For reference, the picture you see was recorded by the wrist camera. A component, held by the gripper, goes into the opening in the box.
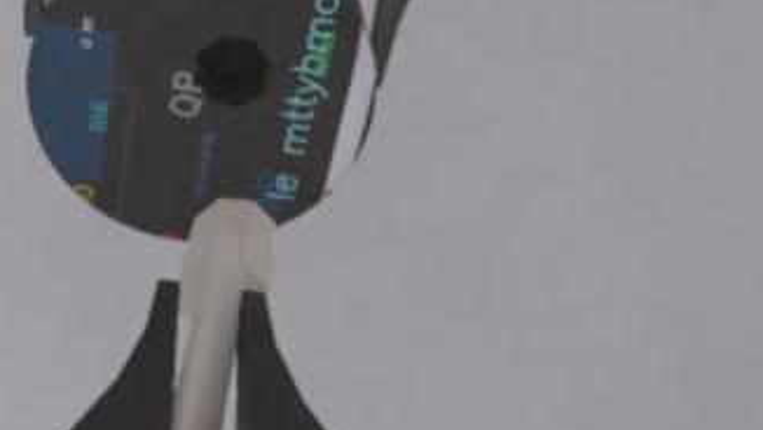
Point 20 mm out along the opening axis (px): (231, 152)
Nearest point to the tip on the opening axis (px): (230, 191)

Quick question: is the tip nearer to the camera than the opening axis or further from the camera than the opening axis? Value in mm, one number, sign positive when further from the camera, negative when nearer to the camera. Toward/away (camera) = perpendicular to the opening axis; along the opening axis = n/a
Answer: 5.1
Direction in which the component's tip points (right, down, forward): [0.14, -0.46, 0.88]
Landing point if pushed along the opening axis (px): (237, 110)
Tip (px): (235, 233)

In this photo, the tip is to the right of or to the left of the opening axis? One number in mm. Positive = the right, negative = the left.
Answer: 0.6

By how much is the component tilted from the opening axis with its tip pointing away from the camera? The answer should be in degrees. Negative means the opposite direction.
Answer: 4

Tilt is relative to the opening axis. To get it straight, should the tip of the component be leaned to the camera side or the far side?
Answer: Lean it 4° to the camera side.

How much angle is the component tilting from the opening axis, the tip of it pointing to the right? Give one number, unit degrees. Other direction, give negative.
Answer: 6

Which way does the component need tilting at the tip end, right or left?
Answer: Left
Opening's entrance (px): (232, 72)
